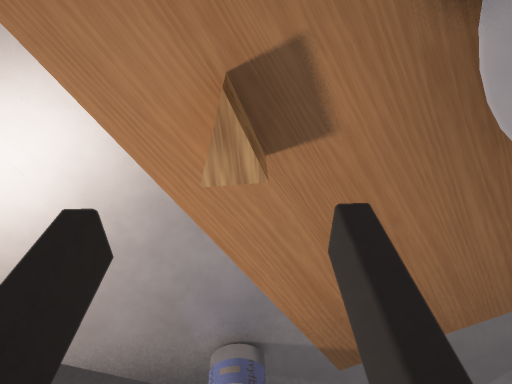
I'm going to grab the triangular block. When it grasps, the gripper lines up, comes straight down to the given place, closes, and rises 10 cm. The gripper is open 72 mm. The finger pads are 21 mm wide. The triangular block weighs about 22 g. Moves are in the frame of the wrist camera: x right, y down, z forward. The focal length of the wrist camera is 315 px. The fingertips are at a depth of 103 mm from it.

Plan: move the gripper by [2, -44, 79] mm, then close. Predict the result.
It's held firmly, and lifts cleanly.
